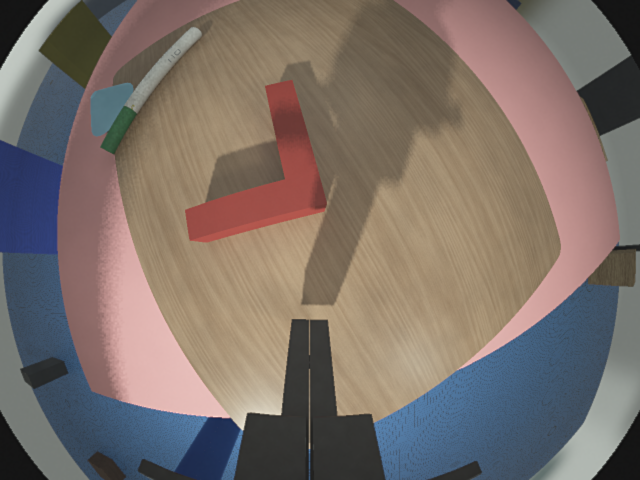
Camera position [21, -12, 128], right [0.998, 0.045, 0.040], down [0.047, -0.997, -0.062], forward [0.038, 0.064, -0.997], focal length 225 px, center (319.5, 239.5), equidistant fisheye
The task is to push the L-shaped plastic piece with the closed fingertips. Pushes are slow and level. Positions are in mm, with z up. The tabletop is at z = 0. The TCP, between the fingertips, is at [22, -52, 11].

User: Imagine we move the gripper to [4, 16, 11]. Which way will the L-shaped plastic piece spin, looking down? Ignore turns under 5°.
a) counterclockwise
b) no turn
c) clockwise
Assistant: b

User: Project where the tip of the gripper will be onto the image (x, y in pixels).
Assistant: [281, 199]

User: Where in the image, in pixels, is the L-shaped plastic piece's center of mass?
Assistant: [271, 171]

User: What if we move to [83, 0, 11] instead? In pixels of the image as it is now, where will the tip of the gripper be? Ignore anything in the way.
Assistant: [421, 237]

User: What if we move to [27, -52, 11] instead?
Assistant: [320, 327]

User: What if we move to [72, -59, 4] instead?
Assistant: [392, 334]

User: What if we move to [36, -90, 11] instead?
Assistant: [332, 386]

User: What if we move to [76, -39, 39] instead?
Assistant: [431, 317]
